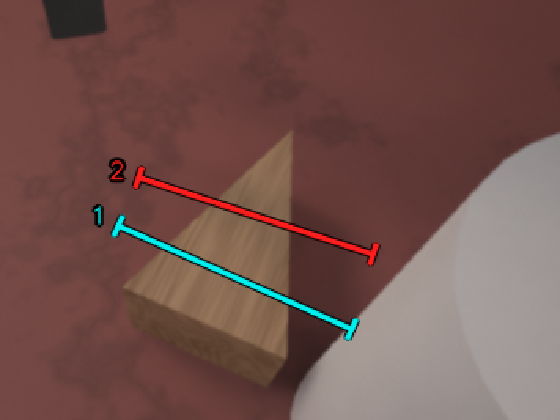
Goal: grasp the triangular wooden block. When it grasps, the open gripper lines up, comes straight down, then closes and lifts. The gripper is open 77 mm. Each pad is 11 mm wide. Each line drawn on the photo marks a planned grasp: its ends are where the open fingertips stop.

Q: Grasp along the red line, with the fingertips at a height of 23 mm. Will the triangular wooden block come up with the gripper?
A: Yes
